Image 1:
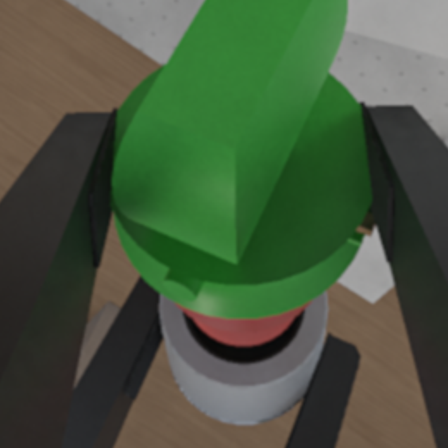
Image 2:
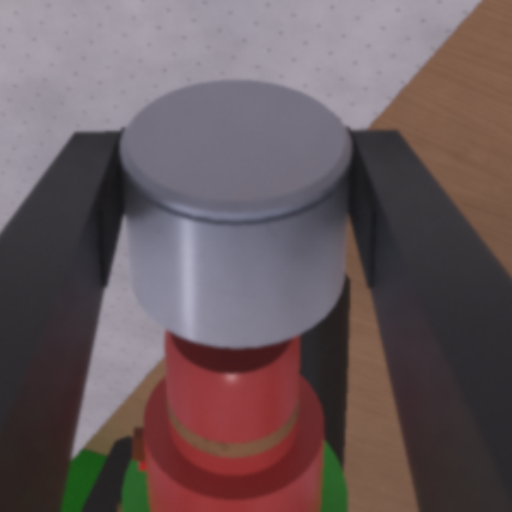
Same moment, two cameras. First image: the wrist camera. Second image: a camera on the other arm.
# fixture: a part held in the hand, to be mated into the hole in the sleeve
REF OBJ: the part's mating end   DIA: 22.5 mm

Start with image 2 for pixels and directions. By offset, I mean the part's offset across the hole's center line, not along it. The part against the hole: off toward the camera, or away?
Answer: toward the camera
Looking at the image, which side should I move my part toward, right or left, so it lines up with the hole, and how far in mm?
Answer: Right, 1 mm
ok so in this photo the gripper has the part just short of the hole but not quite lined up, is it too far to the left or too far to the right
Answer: too far to the left
